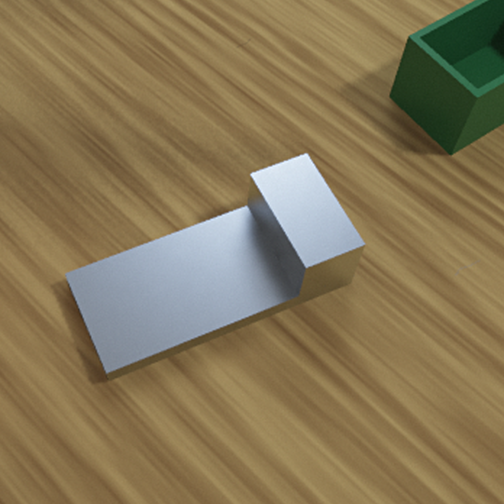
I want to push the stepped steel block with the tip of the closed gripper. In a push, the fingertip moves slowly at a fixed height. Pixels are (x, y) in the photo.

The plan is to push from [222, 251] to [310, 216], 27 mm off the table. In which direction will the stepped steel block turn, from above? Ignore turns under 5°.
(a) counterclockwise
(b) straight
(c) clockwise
b
